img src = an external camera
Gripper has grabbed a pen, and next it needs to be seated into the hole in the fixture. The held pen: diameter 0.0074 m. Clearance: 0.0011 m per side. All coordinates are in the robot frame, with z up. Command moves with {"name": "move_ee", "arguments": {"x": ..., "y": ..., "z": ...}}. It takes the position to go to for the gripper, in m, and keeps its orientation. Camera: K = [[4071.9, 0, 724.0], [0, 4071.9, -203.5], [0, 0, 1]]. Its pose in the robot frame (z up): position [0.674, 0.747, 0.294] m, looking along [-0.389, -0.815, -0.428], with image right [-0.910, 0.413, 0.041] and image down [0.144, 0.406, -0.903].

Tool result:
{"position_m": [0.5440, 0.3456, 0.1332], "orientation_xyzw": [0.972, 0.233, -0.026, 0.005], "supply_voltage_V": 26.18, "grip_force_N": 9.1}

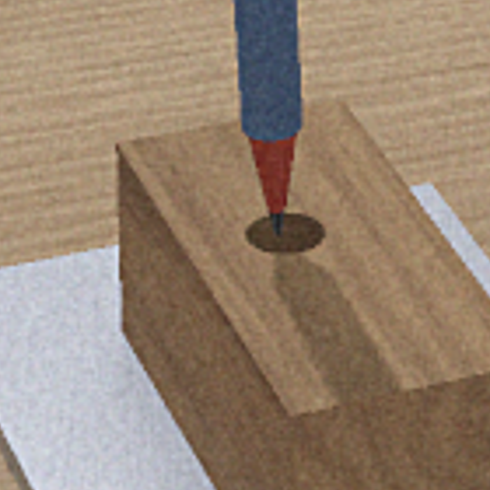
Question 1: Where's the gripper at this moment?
[0.5440, 0.3456, 0.1332]
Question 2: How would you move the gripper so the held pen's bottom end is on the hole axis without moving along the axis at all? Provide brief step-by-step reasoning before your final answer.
Now at [0.5440, 0.3456, 0.1332]
Move by [-0.0011, -0.0004, 0.0000]
x: 0.5440 - 0.0011 = 0.5429
y: 0.3456 - 0.0004 = 0.3452
z: 0.1332 + 0.0000 = 0.1332
=> {"name": "move_ee", "arguments": {"x": 0.5429, "y": 0.3452, "z": 0.1332}}
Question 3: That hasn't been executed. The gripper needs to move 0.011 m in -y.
{"name": "move_ee", "arguments": {"x": 0.5440, "y": 0.3346, "z": 0.1332}}
